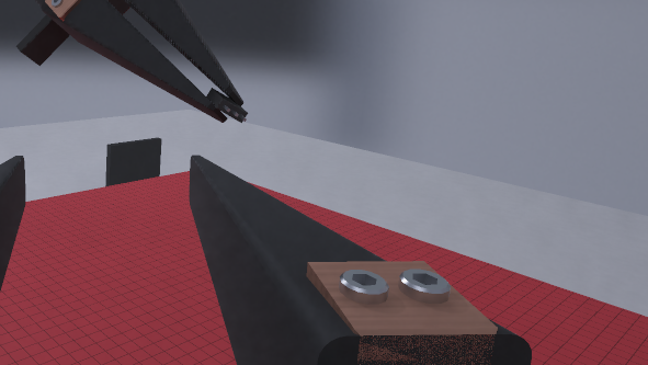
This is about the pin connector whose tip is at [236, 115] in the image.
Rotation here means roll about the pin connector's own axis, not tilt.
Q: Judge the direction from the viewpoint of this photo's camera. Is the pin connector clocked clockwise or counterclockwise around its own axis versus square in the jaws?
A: counterclockwise
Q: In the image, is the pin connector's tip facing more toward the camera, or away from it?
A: toward
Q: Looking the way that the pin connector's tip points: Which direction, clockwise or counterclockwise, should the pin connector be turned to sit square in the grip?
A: counterclockwise
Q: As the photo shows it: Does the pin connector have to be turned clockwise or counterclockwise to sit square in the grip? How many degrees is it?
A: 14.1 degrees clockwise
